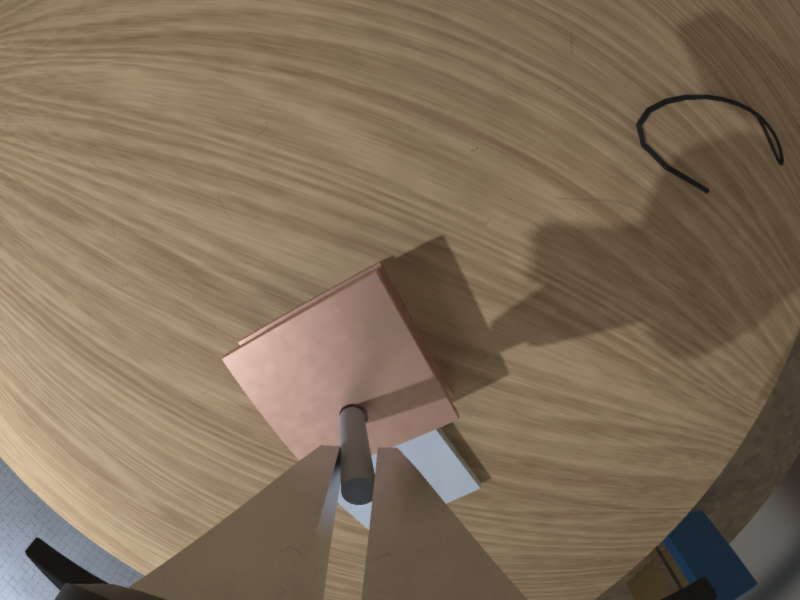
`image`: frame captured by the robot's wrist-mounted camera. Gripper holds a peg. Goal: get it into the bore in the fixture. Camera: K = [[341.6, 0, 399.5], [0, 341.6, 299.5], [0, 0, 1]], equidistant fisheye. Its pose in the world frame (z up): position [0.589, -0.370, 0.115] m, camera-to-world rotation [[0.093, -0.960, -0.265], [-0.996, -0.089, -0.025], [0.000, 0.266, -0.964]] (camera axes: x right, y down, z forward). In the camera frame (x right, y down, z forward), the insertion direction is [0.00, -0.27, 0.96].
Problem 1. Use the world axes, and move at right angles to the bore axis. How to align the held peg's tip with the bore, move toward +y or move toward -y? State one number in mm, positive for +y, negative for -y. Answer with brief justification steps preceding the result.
Move to the right ≈ 0.5 mm, along [-0.14, -0.99, 0.00]
Move away from the viewer ≈ -0.5 mm, along [-0.99, 0.14, 0.00]
y: 0.5 × -0.99 + -0.5 × 0.14 = -0.6 mm
Final answer: -0.6

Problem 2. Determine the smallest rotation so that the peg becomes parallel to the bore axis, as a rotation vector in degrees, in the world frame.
[-9, -10, 0]

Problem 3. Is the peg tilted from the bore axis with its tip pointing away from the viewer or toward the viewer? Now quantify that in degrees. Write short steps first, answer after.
Tip at [352, 418]
30 mm back along its center line: [356, 467]
If it were straight, that would be at [338, 481]
The difference has a component of 14.6 px toward the viewer
At about 2.57 px/mm, that's 14.6 / 2.57 = 5.7 mm
Its back end leans asin(5.7 / 30) = 11° that way, so its tip points away from the viewer
Final answer: 11 degrees away

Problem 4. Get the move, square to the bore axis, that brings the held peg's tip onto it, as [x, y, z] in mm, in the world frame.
[0.4, -0.5, 0.0]

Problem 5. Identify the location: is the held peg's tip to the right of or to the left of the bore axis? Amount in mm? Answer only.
0.5 mm left

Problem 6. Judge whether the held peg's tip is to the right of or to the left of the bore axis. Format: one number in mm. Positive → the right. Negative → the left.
-0.5

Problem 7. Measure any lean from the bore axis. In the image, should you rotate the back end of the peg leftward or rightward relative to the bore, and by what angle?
Leftward, 7°

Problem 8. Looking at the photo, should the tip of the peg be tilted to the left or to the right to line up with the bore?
To the right.
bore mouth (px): [353, 415]
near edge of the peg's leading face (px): [354, 407]
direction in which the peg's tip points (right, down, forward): [-0.17, -0.11, 0.98]
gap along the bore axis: 1.1 mm
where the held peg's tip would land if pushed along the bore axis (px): [352, 416]
